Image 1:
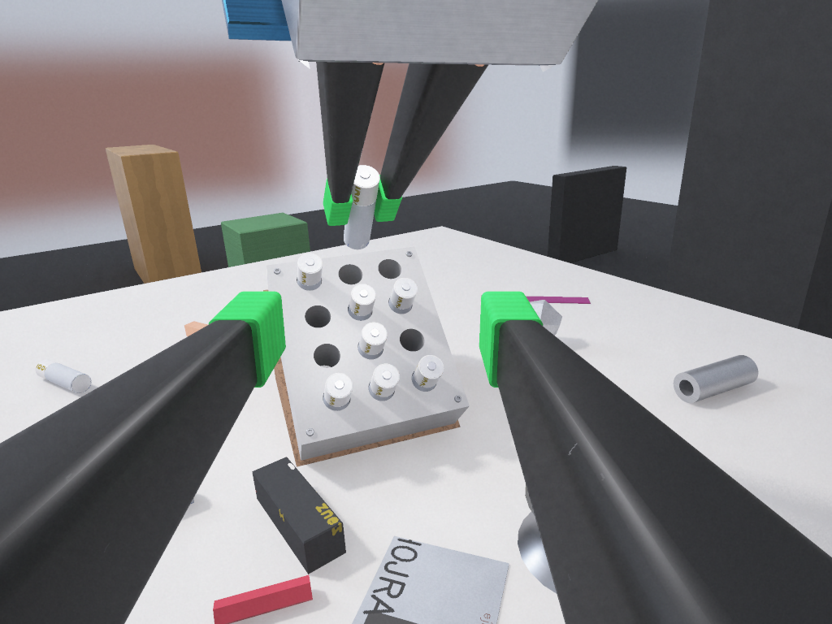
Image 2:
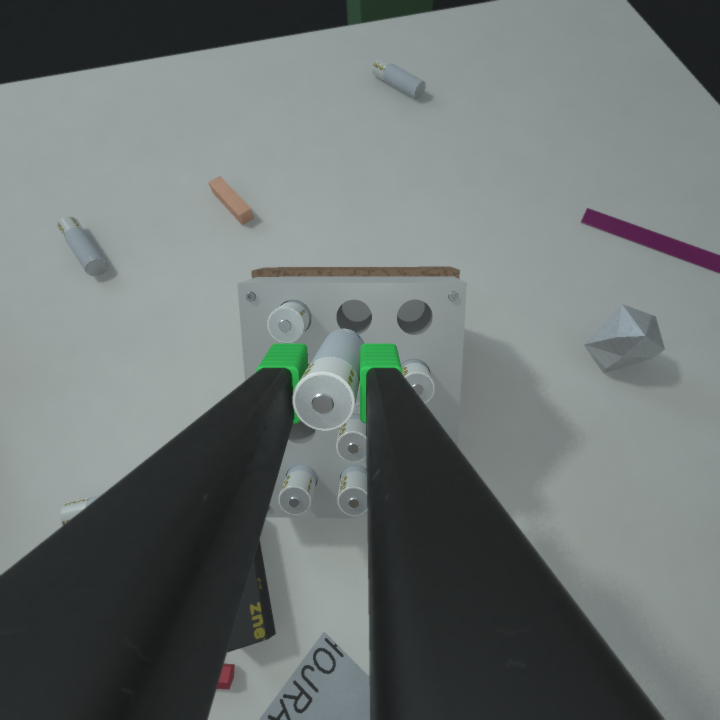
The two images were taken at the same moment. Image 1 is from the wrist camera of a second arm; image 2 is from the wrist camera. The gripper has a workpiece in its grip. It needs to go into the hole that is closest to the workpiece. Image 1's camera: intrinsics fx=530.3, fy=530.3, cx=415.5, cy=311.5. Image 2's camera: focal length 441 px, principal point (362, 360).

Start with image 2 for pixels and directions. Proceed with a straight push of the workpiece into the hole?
Not yet. Move the workpiece 0.0013 m right and 0.0037 m up in the image. Then slide it straight in.
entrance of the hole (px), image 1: (350, 274)
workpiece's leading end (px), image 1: (356, 239)
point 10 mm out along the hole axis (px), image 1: (352, 265)
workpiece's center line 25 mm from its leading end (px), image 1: (360, 210)
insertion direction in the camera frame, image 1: [-0.20, 0.48, 0.85]
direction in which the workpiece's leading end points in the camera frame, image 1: [-0.17, 0.48, 0.86]
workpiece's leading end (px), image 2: (344, 349)
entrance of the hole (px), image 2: (354, 317)
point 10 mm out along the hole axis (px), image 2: (352, 321)
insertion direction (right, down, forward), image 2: [0.03, -0.26, 0.96]
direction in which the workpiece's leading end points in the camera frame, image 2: [0.05, -0.26, 0.96]
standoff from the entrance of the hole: 0.0414 m
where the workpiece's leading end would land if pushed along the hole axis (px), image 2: (351, 326)
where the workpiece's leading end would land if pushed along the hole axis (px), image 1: (349, 279)

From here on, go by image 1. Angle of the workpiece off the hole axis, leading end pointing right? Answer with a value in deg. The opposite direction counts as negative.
+1.3
